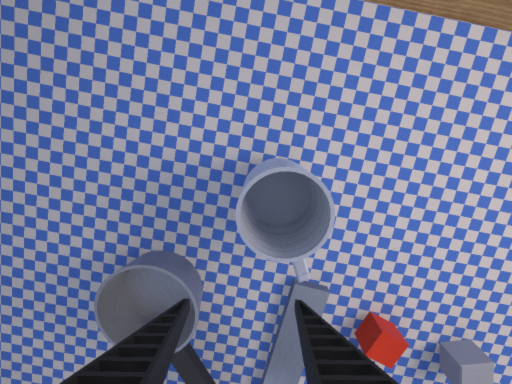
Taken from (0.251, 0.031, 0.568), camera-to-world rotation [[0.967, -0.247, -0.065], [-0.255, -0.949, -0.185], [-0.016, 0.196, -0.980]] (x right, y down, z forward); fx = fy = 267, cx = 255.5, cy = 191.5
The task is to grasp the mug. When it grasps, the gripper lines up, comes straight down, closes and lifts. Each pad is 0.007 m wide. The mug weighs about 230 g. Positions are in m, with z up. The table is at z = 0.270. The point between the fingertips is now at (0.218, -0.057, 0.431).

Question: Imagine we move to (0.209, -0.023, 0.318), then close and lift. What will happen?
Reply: It's held firmly, and lifts cleanly.

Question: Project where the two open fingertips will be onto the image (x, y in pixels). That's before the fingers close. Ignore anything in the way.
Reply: (201, 204) and (263, 205)

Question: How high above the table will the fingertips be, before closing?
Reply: 0.048 m
